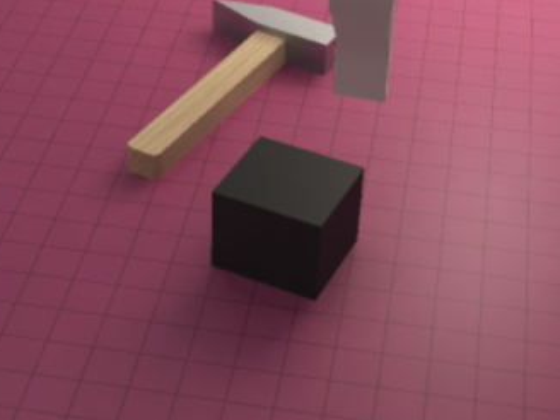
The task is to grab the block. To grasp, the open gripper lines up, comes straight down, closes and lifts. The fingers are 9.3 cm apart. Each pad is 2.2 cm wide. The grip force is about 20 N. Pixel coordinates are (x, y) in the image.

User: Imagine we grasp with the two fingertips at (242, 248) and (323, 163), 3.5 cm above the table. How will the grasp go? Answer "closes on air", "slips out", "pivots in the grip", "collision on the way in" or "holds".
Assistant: holds
